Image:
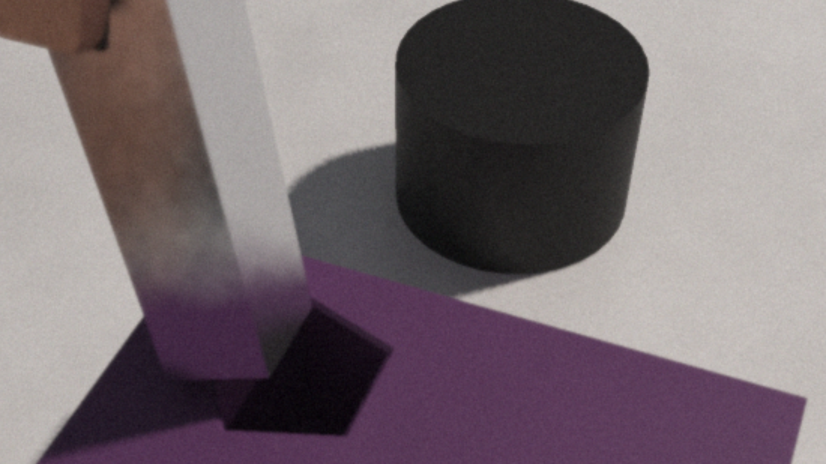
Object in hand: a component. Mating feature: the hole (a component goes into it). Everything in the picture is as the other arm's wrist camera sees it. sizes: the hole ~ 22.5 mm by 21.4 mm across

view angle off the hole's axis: 41 degrees
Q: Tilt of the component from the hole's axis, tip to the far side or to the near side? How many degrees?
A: near side, 3 degrees
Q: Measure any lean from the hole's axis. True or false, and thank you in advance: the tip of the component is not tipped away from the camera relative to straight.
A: True
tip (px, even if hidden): (230, 334)
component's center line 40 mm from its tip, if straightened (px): (187, 51)
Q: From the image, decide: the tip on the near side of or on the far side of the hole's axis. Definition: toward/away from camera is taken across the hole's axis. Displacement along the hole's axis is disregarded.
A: far side
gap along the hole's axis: 3 mm
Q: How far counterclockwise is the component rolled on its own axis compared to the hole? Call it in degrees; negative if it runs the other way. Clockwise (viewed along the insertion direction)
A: 0
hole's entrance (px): (293, 367)
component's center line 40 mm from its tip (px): (145, 44)
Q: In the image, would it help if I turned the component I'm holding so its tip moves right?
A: No
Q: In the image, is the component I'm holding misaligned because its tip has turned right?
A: Yes
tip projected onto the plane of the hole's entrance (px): (233, 348)
